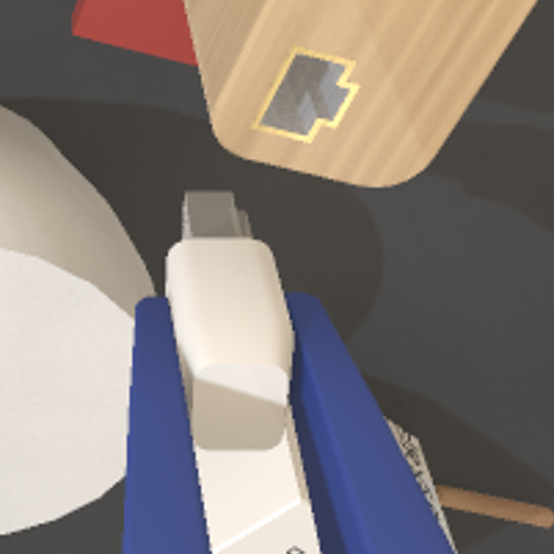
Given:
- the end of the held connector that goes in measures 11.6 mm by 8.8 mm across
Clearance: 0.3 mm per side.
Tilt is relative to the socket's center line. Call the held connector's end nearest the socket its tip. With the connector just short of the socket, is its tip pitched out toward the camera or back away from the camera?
Back away from the camera

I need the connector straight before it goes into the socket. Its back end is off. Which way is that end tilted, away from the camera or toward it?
Toward the camera.

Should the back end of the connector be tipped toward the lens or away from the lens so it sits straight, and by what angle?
Away from the lens, 11°

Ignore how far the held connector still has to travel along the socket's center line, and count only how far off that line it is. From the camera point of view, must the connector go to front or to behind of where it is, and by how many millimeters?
To front, 17.6 mm

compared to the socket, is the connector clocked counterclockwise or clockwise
counterclockwise

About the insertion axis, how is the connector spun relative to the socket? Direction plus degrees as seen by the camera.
CCW 18°

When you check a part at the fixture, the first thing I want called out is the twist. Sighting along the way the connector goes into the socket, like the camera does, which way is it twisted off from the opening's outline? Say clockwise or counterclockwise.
counterclockwise

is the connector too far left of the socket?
yes

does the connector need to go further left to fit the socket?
no
